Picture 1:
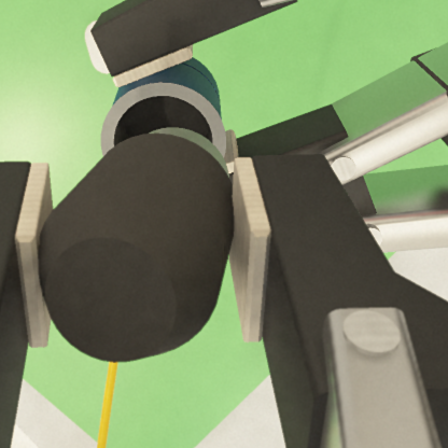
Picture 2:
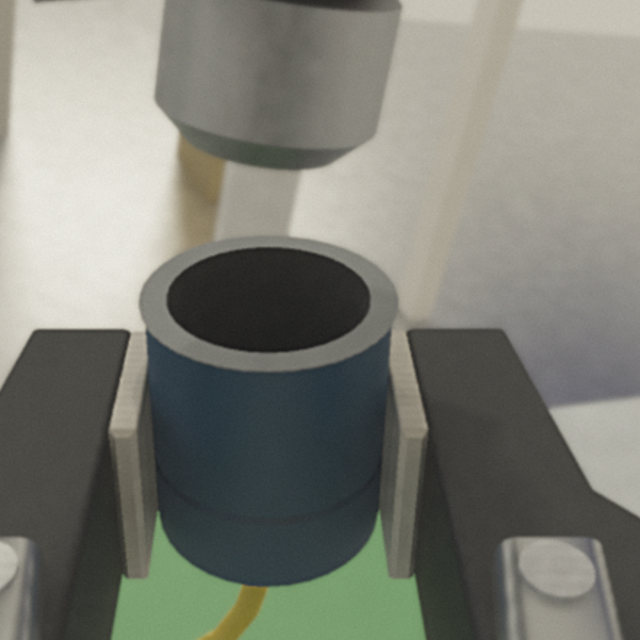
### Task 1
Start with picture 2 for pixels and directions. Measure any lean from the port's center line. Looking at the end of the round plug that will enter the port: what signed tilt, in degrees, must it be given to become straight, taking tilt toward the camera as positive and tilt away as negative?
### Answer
-5.1°
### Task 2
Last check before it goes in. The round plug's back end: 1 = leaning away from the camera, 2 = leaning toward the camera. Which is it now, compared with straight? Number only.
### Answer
1
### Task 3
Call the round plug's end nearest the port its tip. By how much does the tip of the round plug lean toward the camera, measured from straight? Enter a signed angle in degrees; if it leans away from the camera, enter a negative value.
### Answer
5.1°
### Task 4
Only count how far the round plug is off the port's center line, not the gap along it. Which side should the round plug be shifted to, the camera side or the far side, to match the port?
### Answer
The far side, 3.0 mm.
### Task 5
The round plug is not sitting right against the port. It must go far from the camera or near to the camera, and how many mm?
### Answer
Far from the camera, by 3.0 mm.
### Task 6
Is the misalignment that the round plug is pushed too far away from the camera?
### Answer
No
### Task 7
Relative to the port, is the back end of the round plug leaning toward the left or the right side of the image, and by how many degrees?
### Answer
Toward the right side, 8.9 degrees
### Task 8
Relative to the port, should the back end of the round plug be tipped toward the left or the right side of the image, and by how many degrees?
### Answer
Toward the left side, 8.9 degrees
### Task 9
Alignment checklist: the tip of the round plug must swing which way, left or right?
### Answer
right
